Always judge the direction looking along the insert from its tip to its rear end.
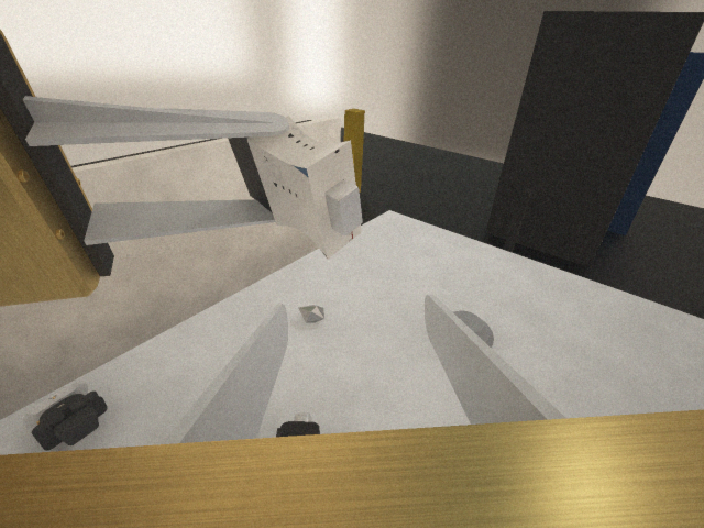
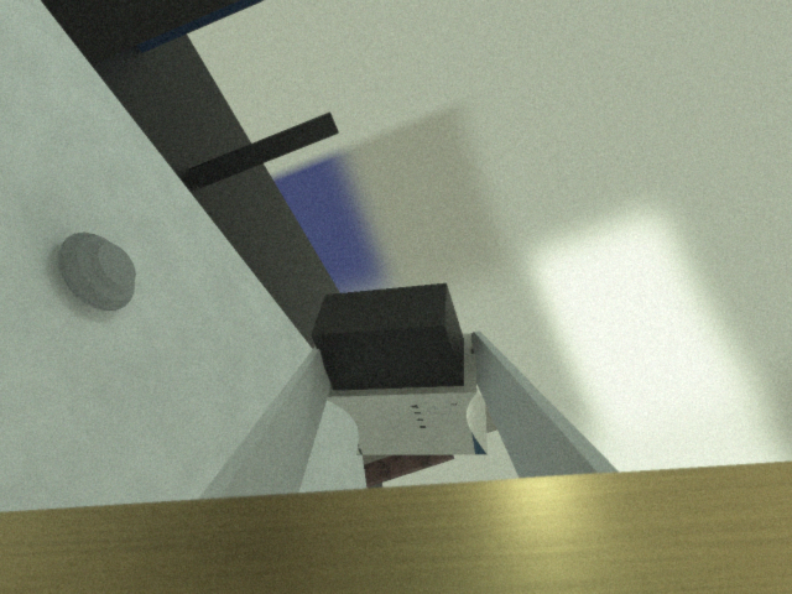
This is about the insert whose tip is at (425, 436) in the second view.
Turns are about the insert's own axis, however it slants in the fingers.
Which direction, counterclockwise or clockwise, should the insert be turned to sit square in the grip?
Clockwise

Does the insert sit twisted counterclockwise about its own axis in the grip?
Yes
